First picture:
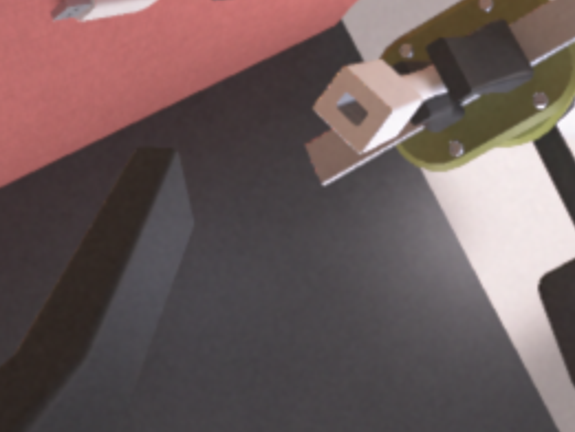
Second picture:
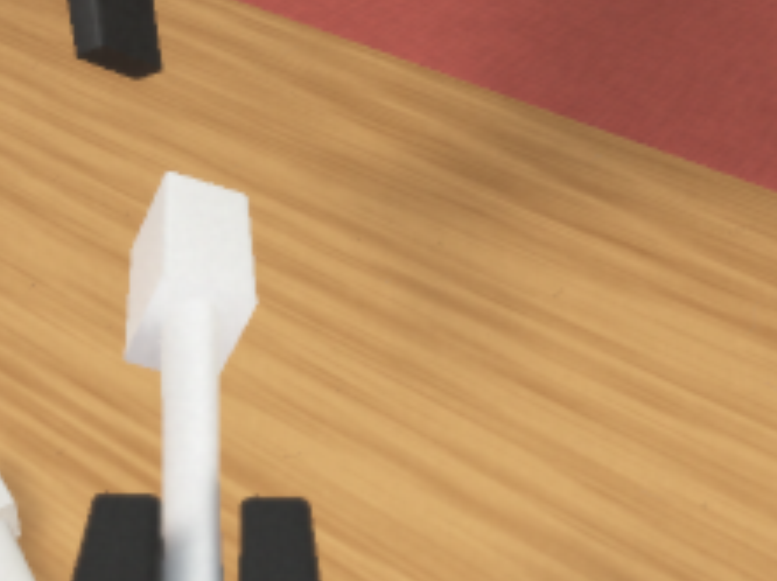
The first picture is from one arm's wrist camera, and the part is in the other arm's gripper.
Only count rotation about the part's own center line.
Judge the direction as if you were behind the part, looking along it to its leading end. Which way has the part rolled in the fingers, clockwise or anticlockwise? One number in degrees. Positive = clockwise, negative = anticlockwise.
22
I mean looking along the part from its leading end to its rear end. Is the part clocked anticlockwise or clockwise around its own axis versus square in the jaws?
Anticlockwise
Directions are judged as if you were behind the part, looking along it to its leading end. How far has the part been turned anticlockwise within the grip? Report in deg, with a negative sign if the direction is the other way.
-22
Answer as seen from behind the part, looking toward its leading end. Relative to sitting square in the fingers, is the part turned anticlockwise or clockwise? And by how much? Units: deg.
Clockwise, 22°
